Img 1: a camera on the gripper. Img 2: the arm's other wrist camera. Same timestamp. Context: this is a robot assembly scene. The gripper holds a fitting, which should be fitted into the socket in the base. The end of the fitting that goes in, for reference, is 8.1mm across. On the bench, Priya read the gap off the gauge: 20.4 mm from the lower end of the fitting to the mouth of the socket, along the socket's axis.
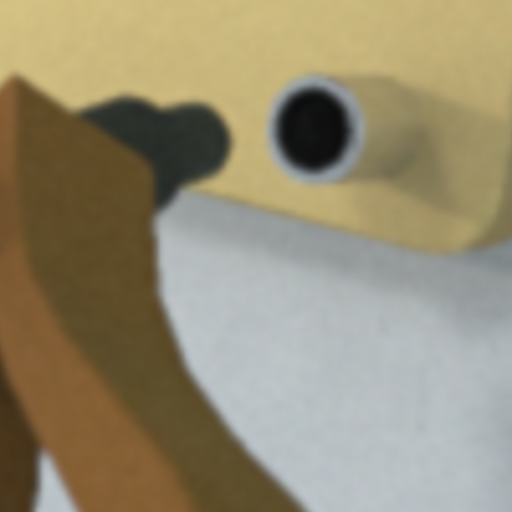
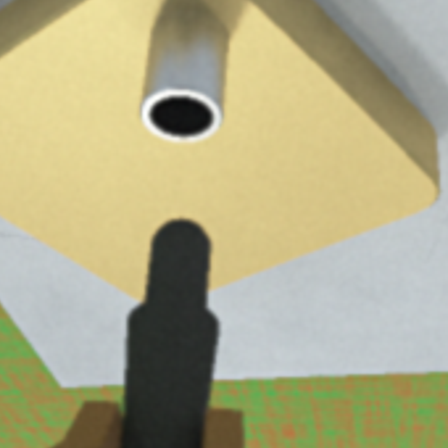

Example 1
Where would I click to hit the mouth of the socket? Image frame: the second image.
[181, 116]

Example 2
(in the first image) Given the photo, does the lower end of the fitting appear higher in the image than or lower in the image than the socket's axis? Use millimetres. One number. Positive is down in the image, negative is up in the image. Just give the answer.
1

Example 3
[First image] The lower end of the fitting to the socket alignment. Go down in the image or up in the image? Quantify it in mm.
Up, 1 mm

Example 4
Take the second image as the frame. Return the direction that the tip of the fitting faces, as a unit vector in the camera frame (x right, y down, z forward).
[0.05, -0.88, 0.47]

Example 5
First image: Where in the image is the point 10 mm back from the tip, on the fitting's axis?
[157, 151]

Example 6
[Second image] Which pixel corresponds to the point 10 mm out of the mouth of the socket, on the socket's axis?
[175, 170]

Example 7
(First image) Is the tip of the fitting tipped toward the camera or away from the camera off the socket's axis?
Away

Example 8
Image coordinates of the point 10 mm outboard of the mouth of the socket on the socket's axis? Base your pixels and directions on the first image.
[268, 131]

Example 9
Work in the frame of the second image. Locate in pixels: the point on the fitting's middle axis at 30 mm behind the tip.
[164, 425]

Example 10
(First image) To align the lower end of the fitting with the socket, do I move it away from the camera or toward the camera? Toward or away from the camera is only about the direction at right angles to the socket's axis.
Toward

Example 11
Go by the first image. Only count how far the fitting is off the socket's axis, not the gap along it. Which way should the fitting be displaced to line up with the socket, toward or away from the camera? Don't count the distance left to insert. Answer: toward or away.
toward

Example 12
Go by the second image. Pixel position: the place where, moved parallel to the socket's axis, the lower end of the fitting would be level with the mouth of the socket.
[193, 119]

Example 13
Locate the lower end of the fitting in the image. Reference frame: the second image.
[182, 233]

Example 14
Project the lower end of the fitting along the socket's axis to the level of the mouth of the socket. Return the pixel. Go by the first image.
[299, 136]

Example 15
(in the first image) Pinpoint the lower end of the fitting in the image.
[203, 139]

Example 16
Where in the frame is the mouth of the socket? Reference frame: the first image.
[312, 129]
